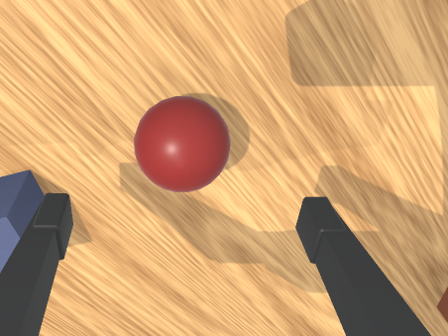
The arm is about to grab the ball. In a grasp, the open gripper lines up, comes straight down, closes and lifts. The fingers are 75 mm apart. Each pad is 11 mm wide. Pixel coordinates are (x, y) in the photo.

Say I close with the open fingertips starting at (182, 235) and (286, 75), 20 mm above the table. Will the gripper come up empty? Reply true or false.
true
